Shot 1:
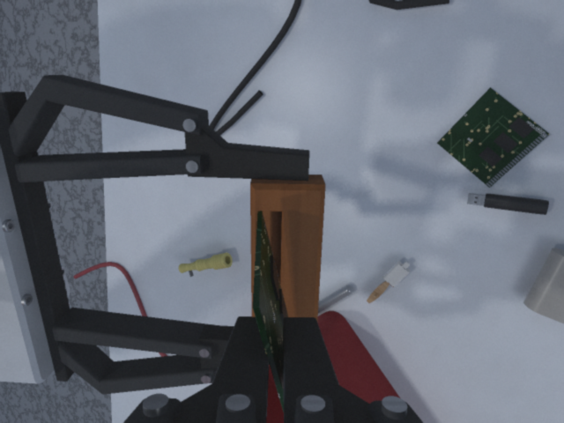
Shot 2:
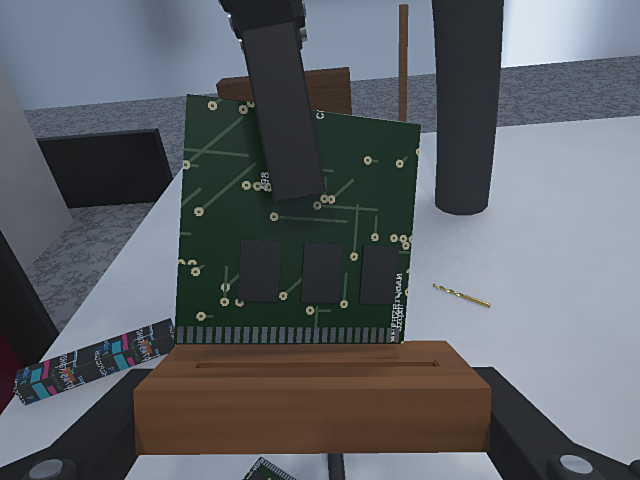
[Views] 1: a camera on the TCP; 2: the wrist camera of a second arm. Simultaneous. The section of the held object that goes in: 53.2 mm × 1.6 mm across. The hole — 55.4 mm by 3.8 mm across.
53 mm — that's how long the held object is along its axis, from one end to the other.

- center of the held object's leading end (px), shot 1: (275, 273)
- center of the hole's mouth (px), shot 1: (275, 277)
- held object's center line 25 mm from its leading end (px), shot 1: (277, 316)
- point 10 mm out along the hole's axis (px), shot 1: (275, 291)
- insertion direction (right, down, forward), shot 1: [0.00, -0.35, 0.94]
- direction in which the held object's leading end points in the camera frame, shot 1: [-0.04, -0.41, 0.91]
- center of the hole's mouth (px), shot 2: (316, 363)
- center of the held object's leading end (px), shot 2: (295, 343)
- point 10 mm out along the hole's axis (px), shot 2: (316, 320)
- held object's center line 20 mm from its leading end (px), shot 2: (301, 257)
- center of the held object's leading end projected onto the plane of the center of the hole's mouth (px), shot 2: (295, 363)
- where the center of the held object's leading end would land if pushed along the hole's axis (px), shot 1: (275, 267)

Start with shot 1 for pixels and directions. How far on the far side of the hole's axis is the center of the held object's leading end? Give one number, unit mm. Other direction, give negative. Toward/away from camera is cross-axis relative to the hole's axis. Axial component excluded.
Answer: -5

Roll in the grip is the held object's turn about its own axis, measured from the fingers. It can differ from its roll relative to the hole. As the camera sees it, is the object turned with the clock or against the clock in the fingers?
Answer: against

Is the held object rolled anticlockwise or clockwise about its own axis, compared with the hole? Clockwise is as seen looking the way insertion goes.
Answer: anticlockwise

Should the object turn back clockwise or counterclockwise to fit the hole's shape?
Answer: clockwise

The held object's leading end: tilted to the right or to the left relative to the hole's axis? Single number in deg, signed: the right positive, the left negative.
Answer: -2

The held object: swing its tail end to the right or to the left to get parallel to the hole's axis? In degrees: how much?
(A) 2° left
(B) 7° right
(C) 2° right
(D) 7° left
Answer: A

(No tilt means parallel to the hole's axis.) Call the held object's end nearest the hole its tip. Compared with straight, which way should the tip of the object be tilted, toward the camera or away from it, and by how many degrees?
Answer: Away from the camera, 4°

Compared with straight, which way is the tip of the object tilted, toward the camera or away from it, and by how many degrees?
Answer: Toward the camera, 4°
